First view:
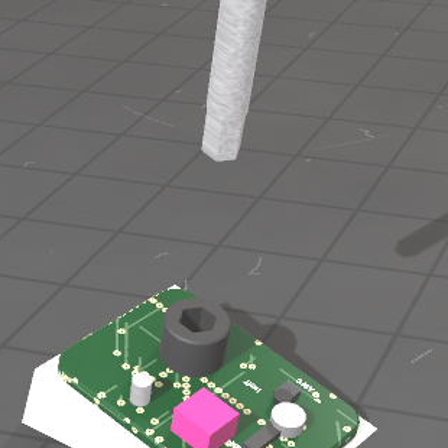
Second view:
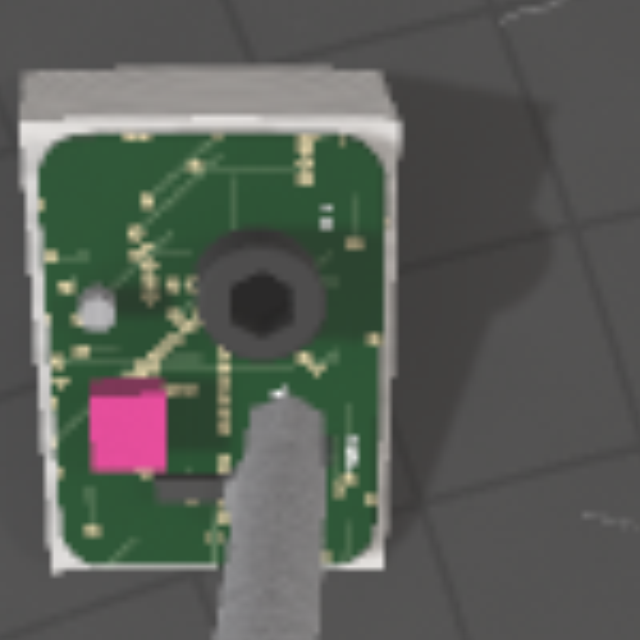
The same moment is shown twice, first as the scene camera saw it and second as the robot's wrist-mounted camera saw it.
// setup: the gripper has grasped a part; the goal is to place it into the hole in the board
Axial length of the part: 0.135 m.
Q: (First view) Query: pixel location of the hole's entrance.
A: (197, 319)
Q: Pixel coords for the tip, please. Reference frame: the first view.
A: (220, 150)
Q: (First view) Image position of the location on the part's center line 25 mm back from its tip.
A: (237, 36)
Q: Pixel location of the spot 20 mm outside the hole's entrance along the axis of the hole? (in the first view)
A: (210, 242)
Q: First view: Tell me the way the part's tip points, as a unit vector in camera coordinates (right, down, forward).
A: [-0.23, 0.62, 0.75]
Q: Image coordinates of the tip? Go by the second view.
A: (287, 427)
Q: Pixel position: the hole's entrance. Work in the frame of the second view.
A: (262, 305)
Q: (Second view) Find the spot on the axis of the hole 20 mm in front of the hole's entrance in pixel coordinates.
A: (276, 360)
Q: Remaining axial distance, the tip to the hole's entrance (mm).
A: 41.2 mm
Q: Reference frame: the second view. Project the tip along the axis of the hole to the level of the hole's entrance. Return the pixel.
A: (256, 301)
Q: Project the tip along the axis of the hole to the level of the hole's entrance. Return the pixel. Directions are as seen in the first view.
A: (194, 319)
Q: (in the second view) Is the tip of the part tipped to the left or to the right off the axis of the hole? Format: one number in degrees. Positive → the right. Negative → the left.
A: 7
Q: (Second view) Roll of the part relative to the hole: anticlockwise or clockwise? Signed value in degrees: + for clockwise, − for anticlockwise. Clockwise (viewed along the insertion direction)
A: 0
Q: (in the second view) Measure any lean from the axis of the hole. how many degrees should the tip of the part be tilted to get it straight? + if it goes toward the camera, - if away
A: -3°
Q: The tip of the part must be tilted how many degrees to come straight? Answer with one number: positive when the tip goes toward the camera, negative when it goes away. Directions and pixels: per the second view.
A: -3°
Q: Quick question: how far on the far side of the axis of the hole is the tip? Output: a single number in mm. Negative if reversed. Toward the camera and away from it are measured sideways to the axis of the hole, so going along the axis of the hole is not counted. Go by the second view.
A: -0.5
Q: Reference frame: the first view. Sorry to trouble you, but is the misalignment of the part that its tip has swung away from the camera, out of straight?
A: Yes
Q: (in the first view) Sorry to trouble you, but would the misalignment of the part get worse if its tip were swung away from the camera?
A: Yes
